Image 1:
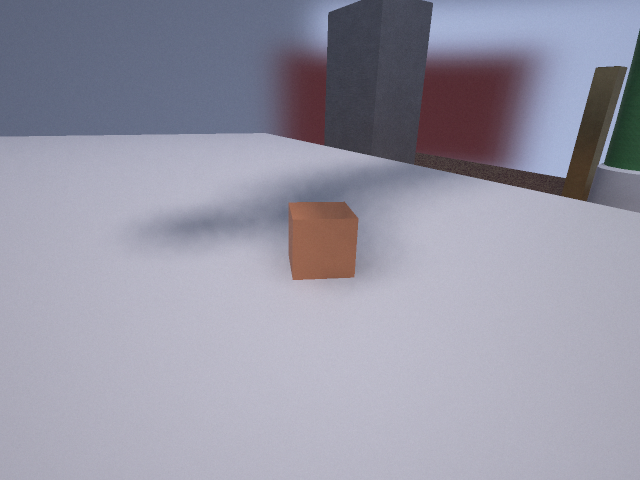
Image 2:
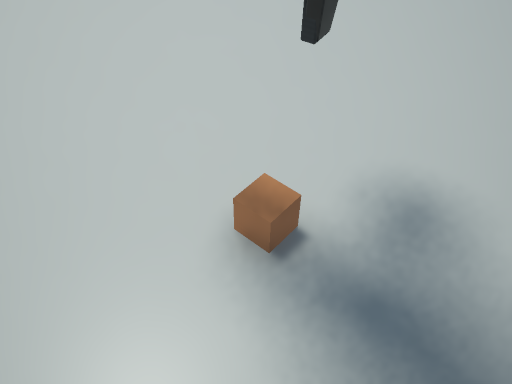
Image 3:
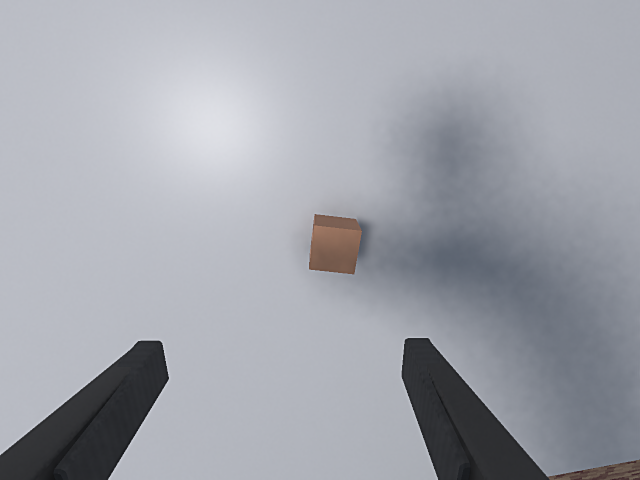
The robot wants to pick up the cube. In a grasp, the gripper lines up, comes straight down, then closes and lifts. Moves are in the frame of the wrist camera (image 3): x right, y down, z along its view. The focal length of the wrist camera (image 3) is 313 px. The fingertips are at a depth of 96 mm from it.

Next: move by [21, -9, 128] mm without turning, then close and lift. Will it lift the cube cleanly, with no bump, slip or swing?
No.
